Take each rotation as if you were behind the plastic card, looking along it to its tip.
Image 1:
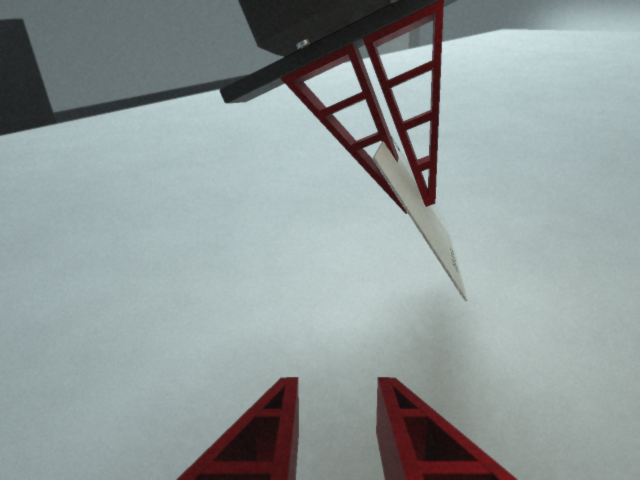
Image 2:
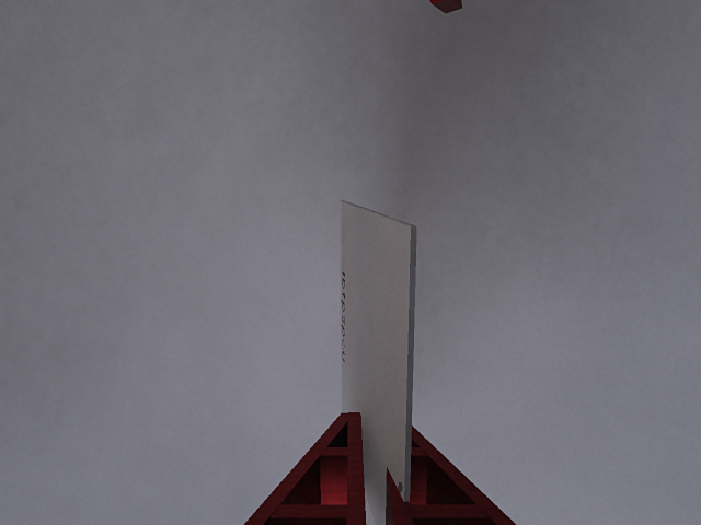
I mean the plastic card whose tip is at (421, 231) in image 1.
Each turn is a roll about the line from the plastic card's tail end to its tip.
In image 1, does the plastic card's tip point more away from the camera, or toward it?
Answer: Toward
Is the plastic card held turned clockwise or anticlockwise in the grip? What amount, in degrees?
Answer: Clockwise, 12 degrees
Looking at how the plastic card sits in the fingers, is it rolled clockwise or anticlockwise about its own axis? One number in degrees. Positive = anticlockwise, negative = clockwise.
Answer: -12
